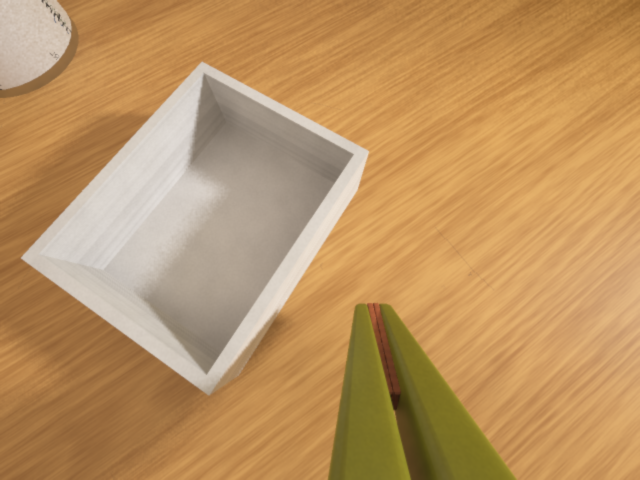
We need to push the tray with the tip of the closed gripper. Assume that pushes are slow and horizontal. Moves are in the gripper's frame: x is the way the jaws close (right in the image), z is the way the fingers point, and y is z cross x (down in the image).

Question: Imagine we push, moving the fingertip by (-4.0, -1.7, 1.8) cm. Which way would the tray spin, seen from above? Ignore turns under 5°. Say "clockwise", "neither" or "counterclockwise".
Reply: neither
